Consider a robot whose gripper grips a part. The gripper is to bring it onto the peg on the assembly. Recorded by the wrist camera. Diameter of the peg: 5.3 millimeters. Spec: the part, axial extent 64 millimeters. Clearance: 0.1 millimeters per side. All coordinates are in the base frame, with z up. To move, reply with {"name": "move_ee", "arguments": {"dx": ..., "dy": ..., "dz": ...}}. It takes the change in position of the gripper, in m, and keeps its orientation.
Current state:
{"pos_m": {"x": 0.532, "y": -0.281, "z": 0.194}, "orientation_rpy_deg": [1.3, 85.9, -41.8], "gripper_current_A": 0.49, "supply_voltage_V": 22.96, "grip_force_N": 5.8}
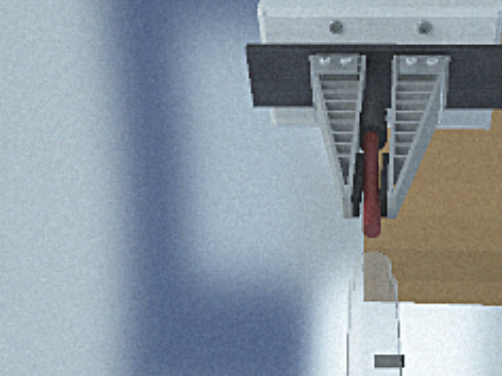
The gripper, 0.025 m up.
{"name": "move_ee", "arguments": {"dx": 0.000, "dy": 0.000, "dz": 0.025}}
